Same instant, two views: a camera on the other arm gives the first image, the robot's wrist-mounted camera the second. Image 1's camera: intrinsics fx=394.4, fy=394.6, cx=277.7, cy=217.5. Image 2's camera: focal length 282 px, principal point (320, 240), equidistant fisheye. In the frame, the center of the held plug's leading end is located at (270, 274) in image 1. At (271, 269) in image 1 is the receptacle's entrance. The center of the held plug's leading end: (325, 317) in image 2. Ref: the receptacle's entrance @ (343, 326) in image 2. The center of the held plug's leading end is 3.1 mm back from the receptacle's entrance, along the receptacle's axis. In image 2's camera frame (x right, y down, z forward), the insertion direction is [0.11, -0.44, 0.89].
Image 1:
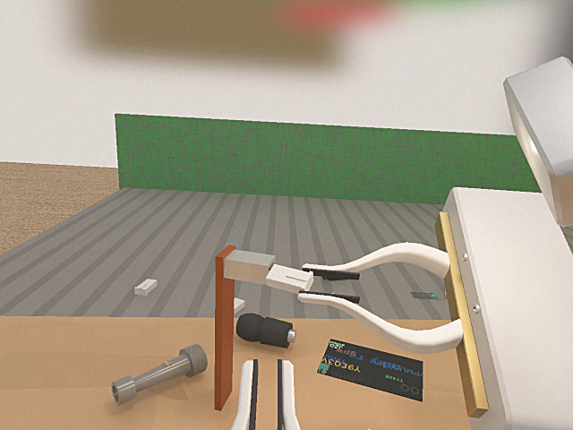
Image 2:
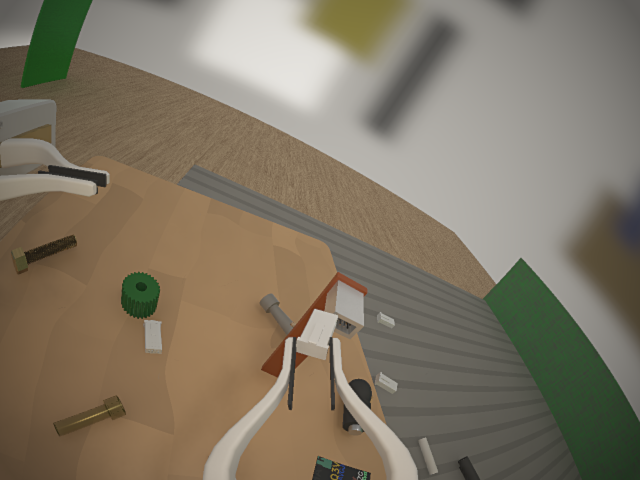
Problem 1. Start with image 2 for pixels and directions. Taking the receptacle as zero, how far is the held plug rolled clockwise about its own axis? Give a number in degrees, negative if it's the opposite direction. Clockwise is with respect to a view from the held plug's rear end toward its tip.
-23
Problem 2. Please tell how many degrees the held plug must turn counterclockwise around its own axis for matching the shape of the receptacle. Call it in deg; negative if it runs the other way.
-23
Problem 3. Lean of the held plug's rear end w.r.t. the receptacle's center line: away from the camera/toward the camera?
toward
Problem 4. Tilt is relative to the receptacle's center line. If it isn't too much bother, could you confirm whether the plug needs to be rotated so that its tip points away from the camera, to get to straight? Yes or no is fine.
No
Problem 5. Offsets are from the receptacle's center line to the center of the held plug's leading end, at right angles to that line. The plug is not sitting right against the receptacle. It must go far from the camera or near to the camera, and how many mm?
Far from the camera, by 8.2 mm.
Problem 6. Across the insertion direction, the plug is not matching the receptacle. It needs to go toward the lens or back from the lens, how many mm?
Back from the lens, 8.2 mm.
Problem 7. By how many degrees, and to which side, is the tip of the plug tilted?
9° to the right
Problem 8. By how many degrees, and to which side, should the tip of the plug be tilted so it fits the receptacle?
9° to the left
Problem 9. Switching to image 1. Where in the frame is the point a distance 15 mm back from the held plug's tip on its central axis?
(292, 280)
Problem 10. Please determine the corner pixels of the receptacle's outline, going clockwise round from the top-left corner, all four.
(274, 260), (273, 271), (268, 279), (268, 268)
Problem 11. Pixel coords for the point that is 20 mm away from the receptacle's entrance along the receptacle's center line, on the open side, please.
(300, 274)
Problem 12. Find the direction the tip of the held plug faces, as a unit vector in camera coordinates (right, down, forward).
[-0.91, -0.17, 0.38]
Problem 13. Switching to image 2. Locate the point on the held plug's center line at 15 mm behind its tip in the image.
(317, 335)
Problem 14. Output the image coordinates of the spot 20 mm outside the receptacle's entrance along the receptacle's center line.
(341, 353)
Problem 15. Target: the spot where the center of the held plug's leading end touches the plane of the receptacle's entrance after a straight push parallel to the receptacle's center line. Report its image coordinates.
(325, 313)
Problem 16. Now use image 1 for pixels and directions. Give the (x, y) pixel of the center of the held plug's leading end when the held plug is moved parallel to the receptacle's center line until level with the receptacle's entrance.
(265, 274)
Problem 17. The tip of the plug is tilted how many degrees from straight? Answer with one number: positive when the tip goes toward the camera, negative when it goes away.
-9°
